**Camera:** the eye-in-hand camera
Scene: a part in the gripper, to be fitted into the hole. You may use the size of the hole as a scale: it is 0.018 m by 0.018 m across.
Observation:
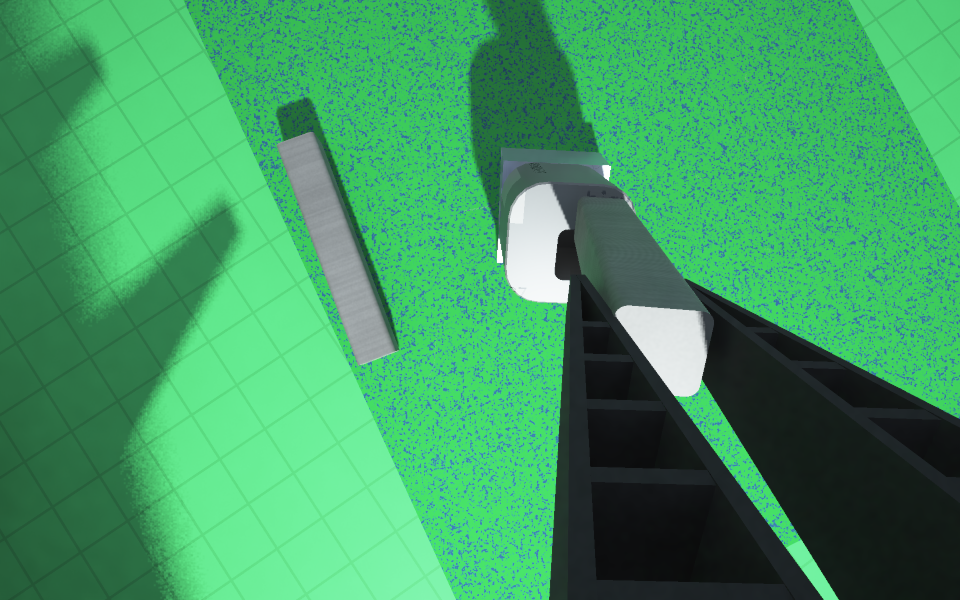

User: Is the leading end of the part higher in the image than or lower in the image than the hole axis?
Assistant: Higher

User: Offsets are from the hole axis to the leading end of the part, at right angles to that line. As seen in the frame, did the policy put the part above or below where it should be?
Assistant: Above

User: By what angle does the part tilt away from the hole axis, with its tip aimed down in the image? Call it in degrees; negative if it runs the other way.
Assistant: +0.6

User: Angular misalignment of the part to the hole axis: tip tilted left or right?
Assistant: Right

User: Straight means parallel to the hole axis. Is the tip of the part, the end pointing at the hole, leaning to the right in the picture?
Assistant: Yes
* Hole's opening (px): [582, 256]
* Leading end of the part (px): [600, 221]
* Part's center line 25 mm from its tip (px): [609, 242]
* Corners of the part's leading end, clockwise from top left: [578, 196], [628, 199], [621, 246], [573, 243]
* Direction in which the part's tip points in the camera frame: [0.11, -0.37, 0.92]
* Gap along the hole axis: 1 mm
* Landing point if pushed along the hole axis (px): [599, 220]
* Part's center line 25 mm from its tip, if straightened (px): [619, 243]
